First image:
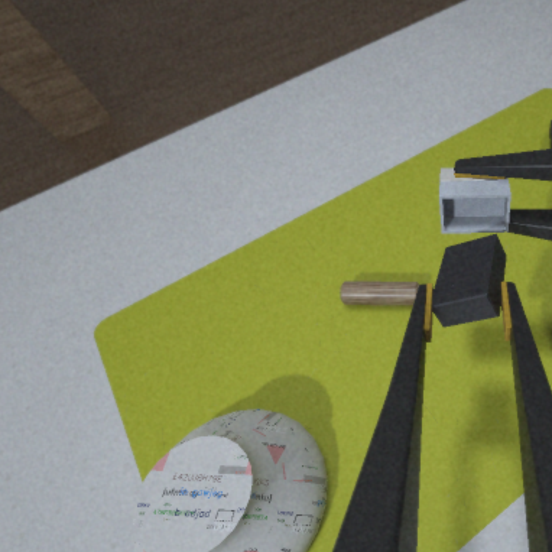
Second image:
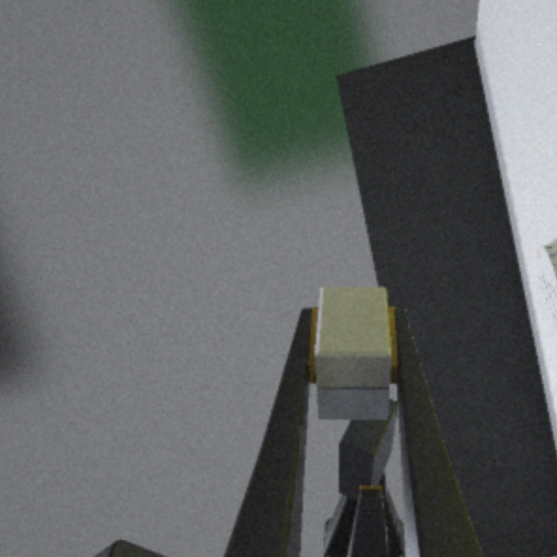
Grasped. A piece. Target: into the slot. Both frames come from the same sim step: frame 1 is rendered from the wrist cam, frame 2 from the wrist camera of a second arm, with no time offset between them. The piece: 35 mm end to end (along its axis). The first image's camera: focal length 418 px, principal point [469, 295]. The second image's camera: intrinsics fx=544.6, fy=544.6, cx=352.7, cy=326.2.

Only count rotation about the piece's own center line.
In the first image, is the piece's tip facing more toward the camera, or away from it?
away
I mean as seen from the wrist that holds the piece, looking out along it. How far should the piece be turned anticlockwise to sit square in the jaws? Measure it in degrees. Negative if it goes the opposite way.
-23
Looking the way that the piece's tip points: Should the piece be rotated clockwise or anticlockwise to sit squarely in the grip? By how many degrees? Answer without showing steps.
clockwise, 23°
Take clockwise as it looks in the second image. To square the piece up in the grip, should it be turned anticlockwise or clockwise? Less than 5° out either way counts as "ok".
anticlockwise
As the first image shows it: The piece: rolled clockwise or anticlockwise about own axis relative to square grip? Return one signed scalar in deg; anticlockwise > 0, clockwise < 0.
23
